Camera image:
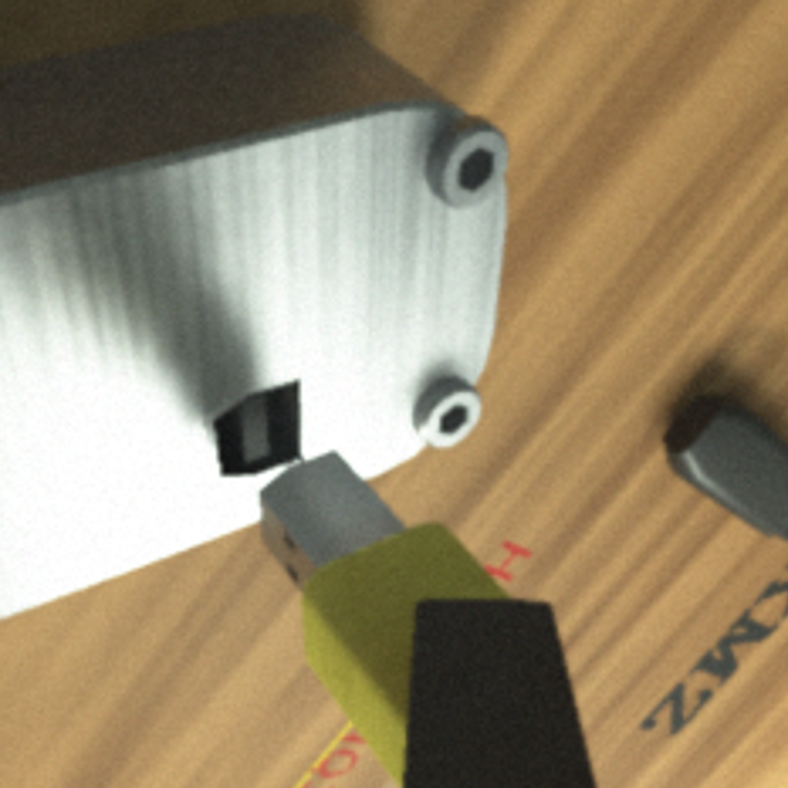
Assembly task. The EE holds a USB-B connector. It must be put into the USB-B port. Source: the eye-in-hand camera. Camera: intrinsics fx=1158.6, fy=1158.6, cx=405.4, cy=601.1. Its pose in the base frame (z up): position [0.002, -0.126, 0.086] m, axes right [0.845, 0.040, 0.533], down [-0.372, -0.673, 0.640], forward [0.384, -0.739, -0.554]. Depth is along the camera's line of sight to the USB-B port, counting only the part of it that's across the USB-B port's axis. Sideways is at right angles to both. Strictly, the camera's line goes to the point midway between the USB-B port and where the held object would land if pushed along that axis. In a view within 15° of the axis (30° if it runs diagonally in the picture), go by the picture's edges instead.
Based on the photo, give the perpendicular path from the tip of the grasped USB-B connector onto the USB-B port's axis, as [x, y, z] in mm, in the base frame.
[-0.5, 3.0, 0.0]
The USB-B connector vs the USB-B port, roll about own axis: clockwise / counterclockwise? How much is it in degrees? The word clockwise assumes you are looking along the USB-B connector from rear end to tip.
Counterclockwise, 2°
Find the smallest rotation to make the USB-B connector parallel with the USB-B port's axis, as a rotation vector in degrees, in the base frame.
[0, 0, 0]
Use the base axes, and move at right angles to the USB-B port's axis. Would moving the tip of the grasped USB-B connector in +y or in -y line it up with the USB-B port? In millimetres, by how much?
+y, 3.0 mm
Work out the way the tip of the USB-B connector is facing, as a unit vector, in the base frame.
[0.00, 0.00, -1.00]
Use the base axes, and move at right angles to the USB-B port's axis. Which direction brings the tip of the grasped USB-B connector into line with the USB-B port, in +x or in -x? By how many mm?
-x, 0.5 mm
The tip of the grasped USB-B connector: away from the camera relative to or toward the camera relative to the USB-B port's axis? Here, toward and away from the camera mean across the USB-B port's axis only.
Away
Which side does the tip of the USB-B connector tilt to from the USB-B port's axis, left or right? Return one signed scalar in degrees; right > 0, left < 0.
0
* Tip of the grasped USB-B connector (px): (297, 497)
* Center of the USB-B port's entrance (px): (259, 434)
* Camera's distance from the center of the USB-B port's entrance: 9.7 cm
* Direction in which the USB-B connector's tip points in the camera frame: [-0.53, -0.64, 0.55]
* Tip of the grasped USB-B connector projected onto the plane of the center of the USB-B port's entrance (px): (266, 460)
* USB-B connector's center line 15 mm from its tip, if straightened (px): (394, 616)
